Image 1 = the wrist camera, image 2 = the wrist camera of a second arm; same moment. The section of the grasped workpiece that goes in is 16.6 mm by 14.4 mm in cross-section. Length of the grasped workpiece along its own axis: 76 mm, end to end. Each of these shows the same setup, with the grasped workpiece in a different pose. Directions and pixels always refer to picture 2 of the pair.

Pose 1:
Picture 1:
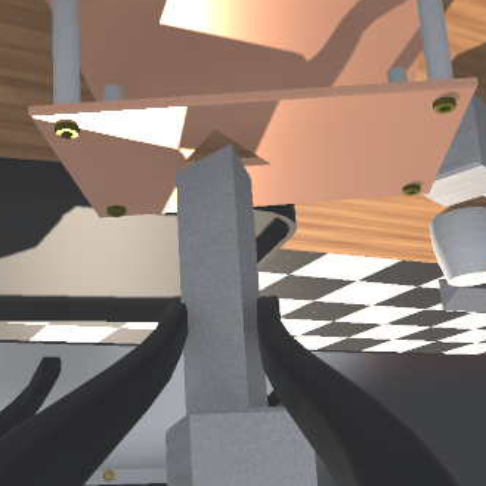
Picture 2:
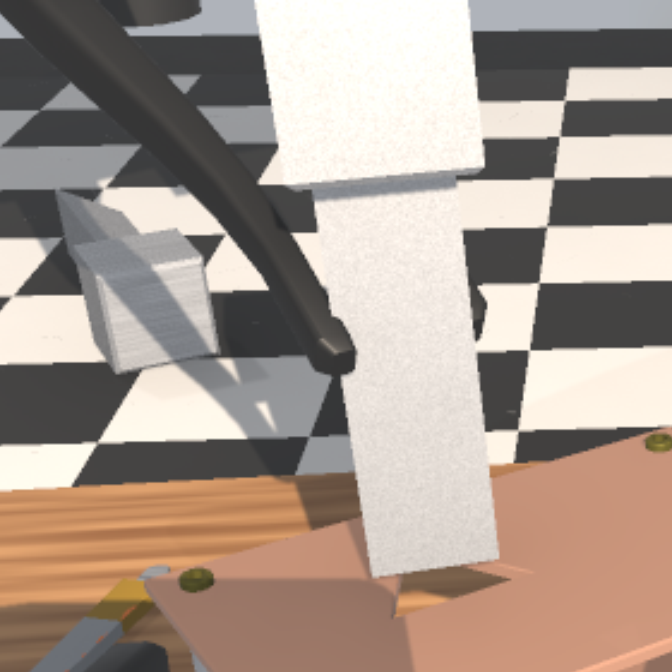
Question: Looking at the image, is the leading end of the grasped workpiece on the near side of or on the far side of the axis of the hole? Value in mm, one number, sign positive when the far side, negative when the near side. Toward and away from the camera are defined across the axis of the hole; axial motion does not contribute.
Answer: 1.6

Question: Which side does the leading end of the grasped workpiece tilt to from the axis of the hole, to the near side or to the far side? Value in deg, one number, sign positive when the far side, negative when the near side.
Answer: -1.9

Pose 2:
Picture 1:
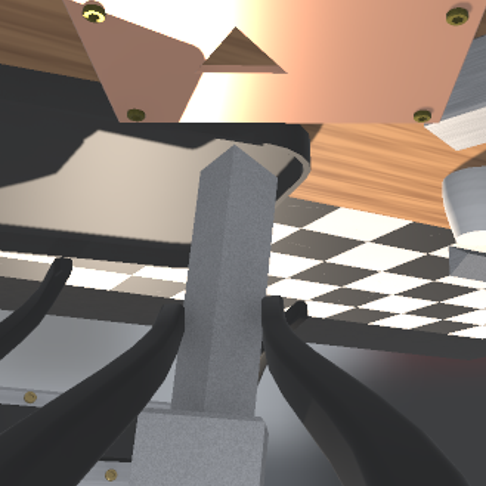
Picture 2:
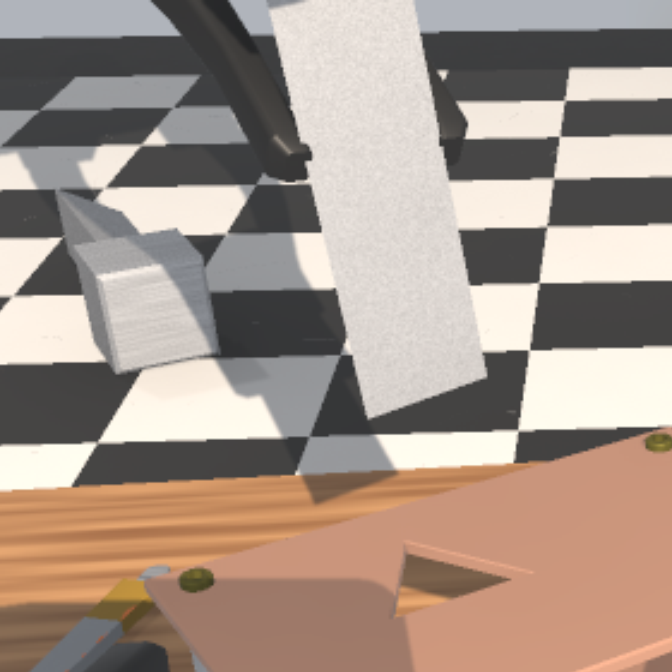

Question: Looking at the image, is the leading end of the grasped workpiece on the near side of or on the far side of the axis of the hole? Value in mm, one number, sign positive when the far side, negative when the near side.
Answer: 2.9

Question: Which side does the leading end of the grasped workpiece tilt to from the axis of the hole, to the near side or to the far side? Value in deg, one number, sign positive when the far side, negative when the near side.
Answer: 0.9

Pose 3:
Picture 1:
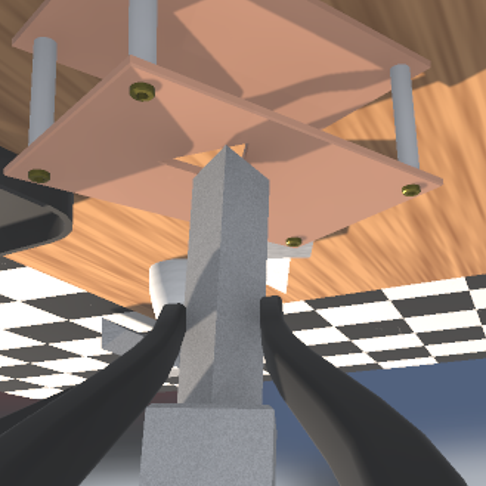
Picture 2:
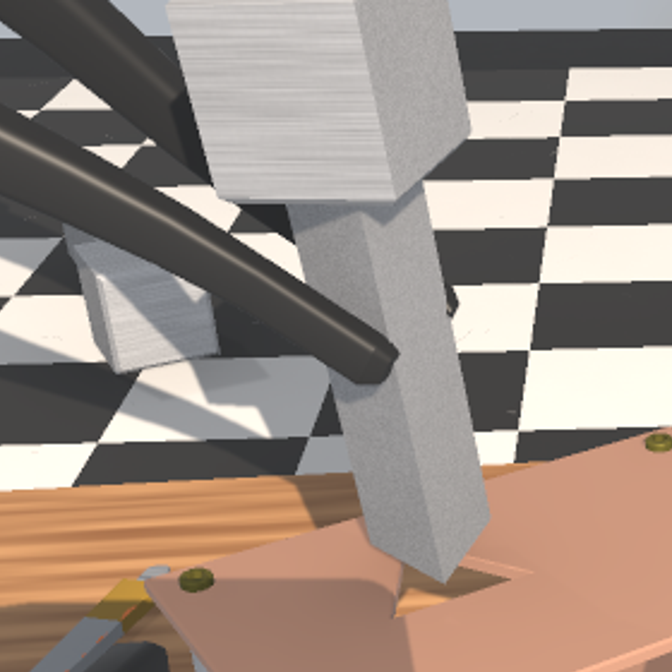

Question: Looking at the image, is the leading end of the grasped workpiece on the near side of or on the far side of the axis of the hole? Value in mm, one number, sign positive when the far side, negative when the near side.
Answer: 4.1

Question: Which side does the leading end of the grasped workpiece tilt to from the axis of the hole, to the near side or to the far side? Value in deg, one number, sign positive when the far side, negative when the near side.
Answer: 1.7

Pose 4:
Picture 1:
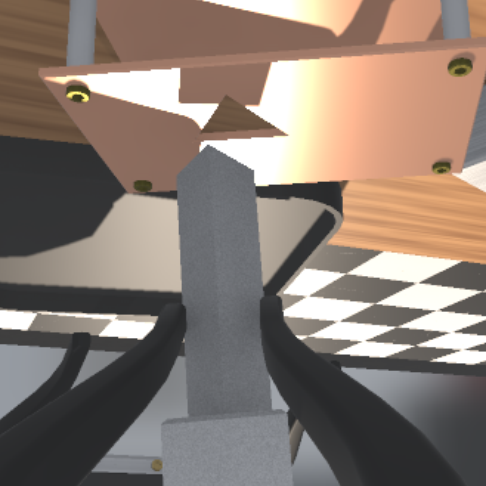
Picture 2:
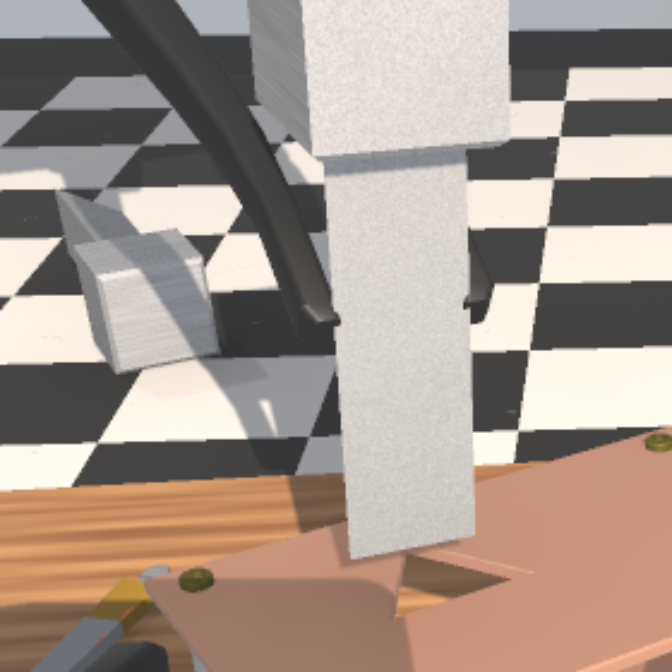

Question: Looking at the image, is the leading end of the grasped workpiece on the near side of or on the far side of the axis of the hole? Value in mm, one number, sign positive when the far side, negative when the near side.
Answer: -1.8

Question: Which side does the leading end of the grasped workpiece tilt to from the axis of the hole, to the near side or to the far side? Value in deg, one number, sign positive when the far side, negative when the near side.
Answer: 1.2

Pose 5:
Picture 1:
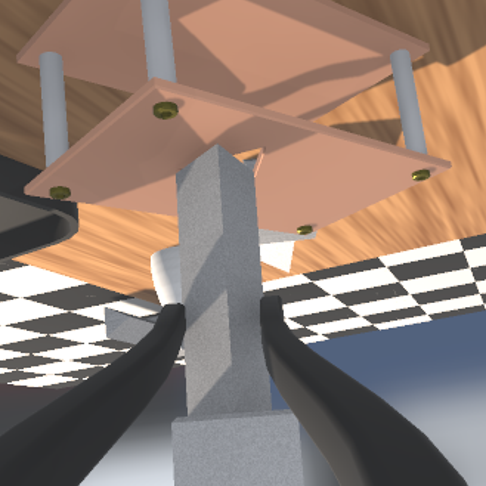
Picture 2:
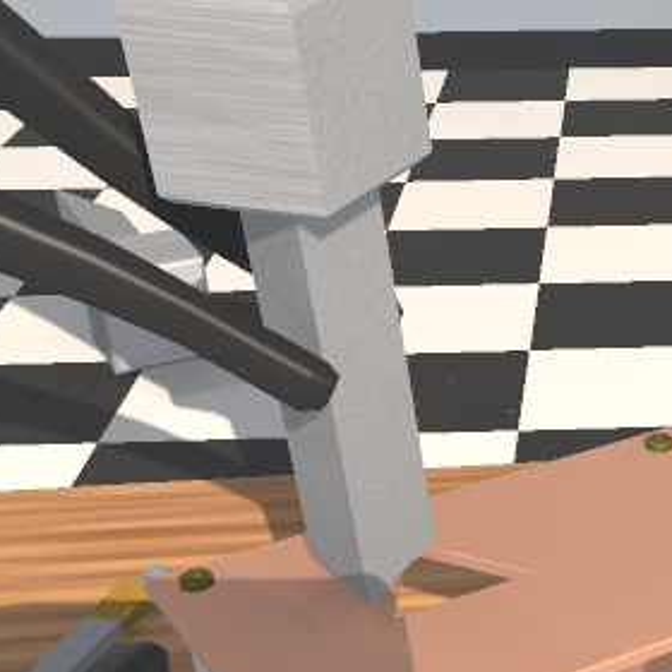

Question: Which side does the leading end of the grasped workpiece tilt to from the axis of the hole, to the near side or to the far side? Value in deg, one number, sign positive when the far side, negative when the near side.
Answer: 2.0
